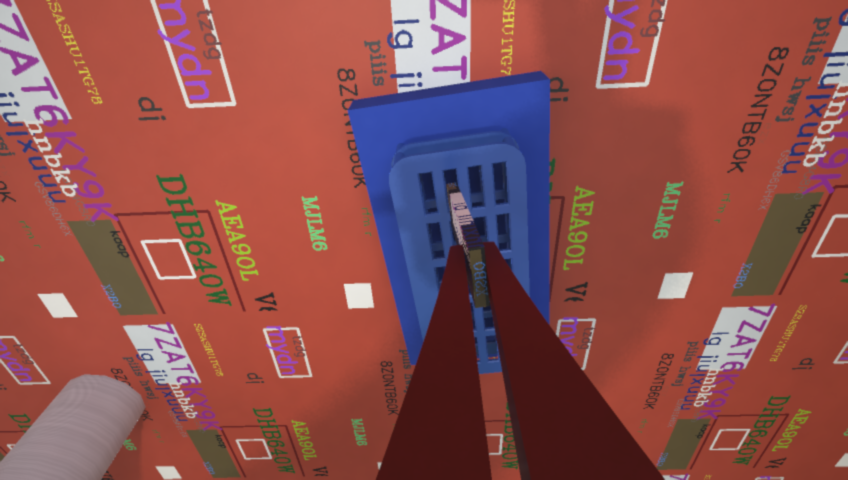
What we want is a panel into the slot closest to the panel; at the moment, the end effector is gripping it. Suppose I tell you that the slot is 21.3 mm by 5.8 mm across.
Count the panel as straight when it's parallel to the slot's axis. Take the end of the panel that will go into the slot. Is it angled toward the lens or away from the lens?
Away from the lens
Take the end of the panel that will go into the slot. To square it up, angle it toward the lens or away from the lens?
Toward the lens
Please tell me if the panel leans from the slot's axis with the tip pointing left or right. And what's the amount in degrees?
4° left
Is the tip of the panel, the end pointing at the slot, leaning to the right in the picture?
No
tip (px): [454, 204]
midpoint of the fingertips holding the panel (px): [472, 248]
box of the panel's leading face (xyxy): [446, 182, 461, 226]
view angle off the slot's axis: 27°
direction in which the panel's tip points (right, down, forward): [-0.05, -0.39, 0.92]
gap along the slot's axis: 13 mm
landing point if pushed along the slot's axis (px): [452, 191]
